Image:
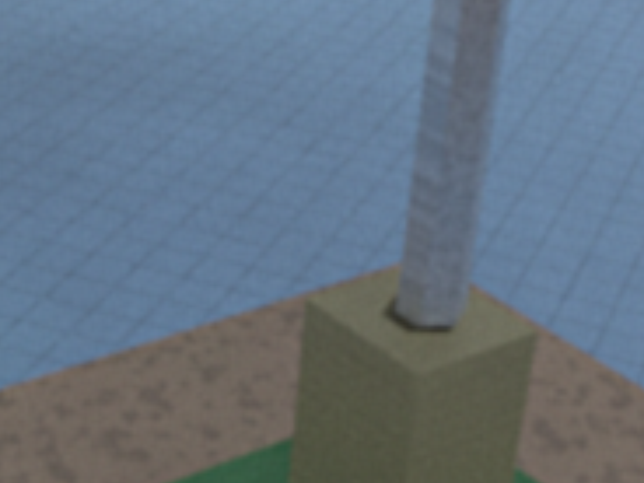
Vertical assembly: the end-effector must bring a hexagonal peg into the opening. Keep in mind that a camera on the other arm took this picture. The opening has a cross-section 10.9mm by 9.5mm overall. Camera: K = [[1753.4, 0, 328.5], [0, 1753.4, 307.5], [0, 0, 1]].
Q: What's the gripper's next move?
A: Move the hexagonal peg 1.2 mm left and 1.3 mm away from the camera. Then push it straight in.
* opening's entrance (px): [421, 314]
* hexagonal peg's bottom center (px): [430, 311]
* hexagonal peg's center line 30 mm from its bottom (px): [459, 96]
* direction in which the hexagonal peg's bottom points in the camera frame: [-0.09, 0.87, 0.49]
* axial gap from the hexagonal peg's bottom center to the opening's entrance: 1.3 mm
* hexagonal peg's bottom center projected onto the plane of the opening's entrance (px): [429, 320]
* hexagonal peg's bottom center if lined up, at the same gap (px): [422, 305]
